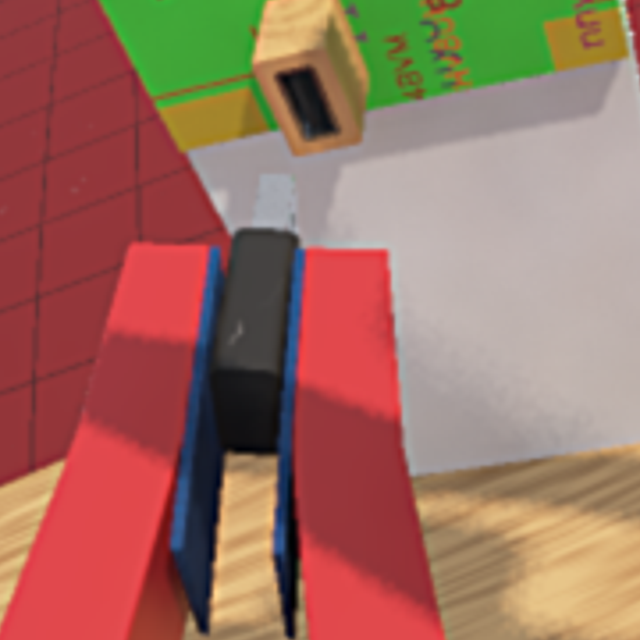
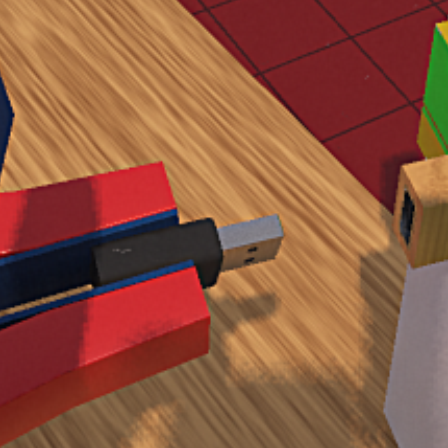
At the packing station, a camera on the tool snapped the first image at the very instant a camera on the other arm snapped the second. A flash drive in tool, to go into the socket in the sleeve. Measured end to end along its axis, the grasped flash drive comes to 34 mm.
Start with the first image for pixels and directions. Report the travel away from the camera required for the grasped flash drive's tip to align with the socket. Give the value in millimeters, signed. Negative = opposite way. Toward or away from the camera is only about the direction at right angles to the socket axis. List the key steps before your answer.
The first image: tip at (280, 207), socket at (308, 104)
The second image: tip at (277, 236), socket at (407, 217)
Let g be the gap along the axis, d the offset away from the first image's camera, and s the offset to the right in the first image
s ≈ -1.7 mm
In the first image it looks 13.9 mm out along the axis: 0.63 g + 0.78 d + 0.01 s = 13.9
In the second image it looks 24.3 mm out along the axis: 0.95 g + 0.31 d - 0.05 s = 24.3
Solving: g = 26.7 mm, d = -3.7 mm
=> 3.7
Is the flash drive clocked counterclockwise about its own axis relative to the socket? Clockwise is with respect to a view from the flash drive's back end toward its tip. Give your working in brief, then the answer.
Across its tip, its midline runs from (263, 207) to (297, 208)
Matched to the socket, that would run from (264, 210) to (296, 204)
So it's rolled about 18° clockwise
=> no
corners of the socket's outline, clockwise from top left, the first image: (279, 76), (309, 69), (336, 131), (307, 137)
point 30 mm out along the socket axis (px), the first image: (287, 246)
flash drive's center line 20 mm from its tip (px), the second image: (171, 262)
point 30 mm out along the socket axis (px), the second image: (258, 254)
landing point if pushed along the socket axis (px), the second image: (409, 204)
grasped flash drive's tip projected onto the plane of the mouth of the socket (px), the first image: (299, 84)
